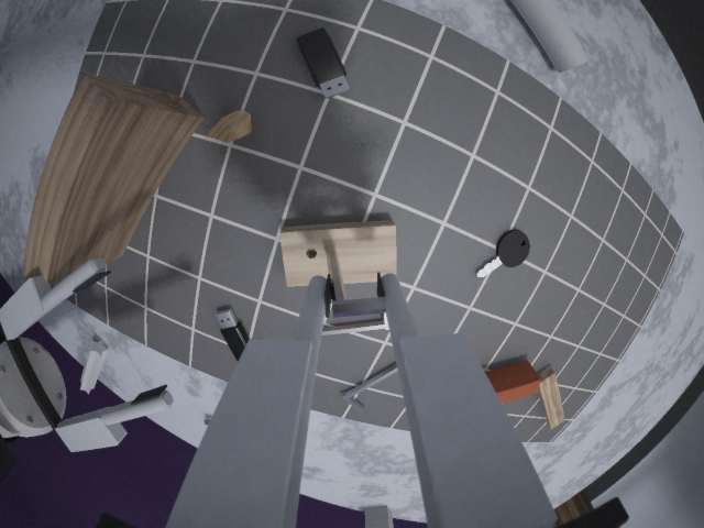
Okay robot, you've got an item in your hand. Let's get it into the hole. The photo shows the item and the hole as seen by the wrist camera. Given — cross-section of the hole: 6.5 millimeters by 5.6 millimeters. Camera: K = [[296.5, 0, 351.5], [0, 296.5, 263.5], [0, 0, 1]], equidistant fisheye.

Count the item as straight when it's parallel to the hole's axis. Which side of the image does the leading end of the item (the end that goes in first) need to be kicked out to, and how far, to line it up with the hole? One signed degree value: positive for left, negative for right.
-6°
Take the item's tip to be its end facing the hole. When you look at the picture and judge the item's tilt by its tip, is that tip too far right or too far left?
The tip is too far left.
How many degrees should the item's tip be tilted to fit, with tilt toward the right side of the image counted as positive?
6°
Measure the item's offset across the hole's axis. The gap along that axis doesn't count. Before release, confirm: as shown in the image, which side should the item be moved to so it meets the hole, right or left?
Left
